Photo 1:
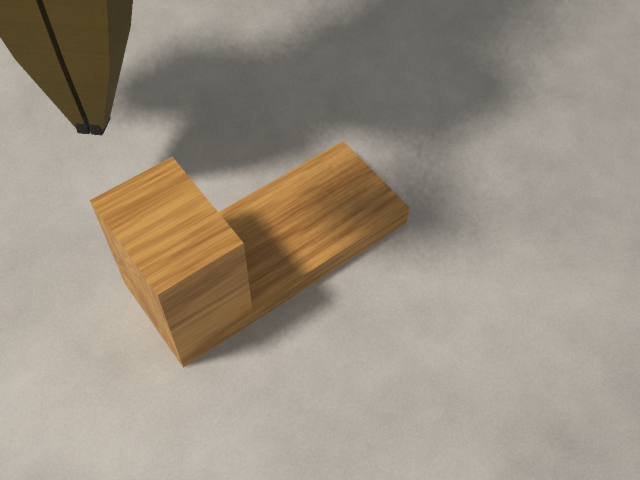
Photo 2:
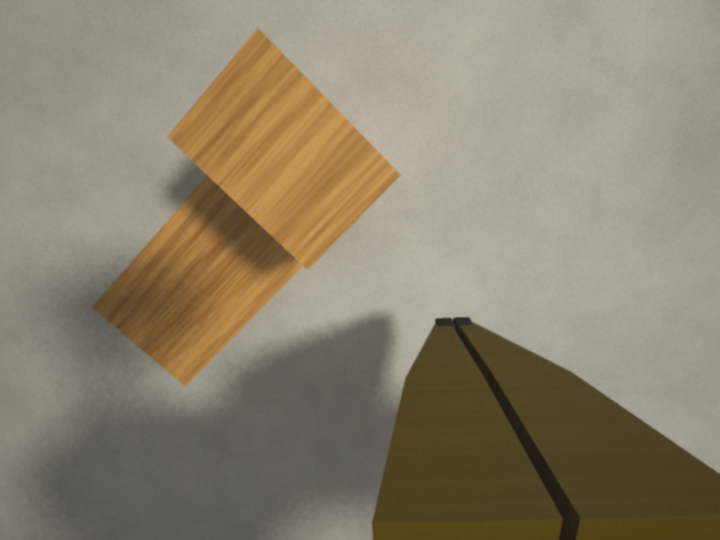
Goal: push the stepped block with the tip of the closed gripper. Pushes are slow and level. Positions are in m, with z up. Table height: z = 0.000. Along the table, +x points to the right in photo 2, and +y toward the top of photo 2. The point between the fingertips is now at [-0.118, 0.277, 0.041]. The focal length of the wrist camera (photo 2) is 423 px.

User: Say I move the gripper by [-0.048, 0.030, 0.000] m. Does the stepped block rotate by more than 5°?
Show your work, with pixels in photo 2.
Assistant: The push goes from [451, 333] to [284, 230].
In photo 2, it goes mostly left.
The center of mass is at [268, 202]. Projected to the push's height, it's at [251, 207].
The push's line passes through the center of mass.
Pushing left, through the center of mass, slides it with almost no turn.
Answer: No.

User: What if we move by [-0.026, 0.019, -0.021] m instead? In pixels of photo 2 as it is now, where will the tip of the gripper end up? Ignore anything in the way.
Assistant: [362, 255]

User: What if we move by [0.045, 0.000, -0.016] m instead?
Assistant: [581, 317]

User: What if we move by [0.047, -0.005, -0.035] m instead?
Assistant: [560, 314]

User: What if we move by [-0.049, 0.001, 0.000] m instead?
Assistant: [285, 329]

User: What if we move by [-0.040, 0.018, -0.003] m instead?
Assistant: [313, 270]
